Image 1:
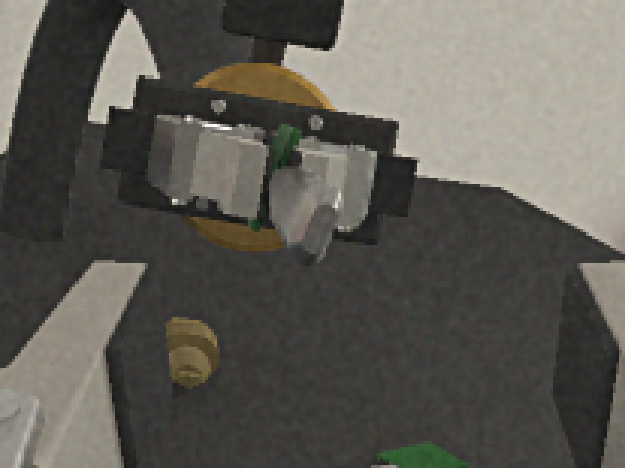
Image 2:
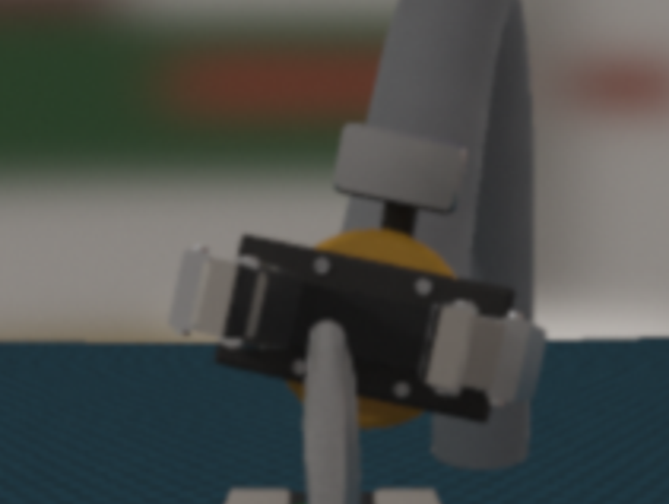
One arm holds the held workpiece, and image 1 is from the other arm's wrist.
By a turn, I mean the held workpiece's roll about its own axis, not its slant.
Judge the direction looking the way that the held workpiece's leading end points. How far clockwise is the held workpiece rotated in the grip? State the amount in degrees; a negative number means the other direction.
-14
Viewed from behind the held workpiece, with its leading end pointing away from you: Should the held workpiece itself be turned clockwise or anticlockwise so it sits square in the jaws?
clockwise
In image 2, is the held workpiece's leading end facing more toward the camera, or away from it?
away
